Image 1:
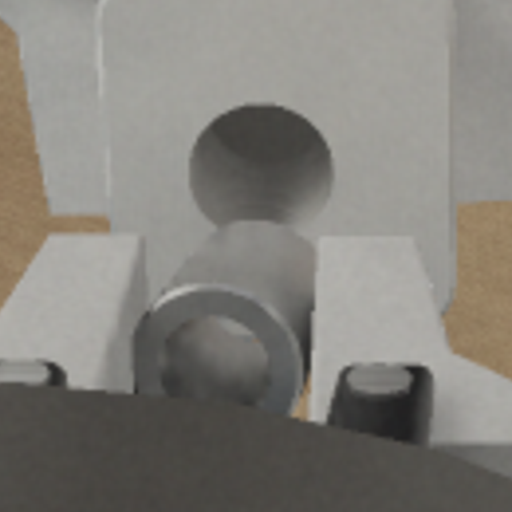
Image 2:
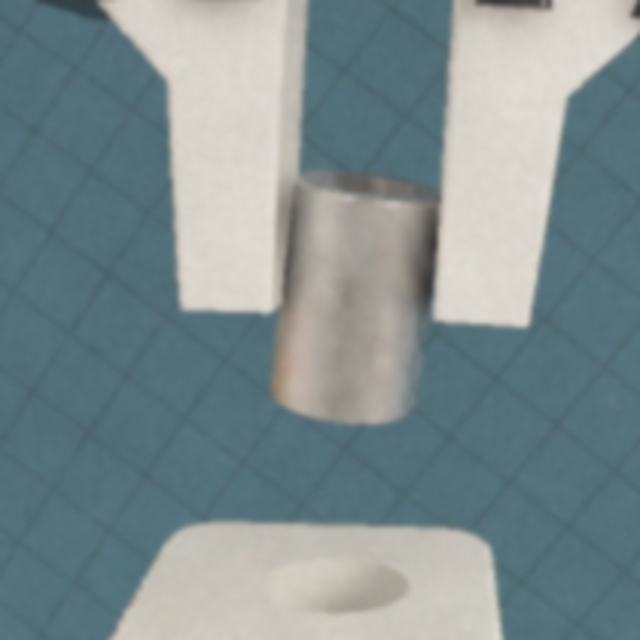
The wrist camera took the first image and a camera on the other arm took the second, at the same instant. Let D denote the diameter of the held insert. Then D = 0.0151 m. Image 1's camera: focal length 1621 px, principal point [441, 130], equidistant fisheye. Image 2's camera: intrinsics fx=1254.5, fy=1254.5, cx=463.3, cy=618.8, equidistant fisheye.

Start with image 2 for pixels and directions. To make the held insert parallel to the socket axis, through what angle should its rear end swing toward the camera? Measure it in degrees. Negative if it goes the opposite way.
-8
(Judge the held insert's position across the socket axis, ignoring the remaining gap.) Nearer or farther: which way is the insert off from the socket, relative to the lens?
Farther
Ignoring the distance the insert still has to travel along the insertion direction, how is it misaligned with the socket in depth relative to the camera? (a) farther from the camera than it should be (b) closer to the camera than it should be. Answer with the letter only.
a
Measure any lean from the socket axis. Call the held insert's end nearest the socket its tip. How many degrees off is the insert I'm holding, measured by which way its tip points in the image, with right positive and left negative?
-6°
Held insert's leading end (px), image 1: [257, 295]
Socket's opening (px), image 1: [261, 174]
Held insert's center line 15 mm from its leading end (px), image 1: [229, 343]
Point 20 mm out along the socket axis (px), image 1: [254, 242]
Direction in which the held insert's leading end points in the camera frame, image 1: [0.05, -0.18, 0.98]
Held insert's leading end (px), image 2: [342, 395]
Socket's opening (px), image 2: [335, 584]
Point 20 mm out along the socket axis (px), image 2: [337, 397]
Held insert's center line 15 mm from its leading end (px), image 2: [361, 257]
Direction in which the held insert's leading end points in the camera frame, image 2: [-0.16, 0.85, 0.49]
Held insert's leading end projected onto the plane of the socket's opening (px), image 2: [340, 564]
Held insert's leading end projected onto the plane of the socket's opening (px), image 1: [262, 226]
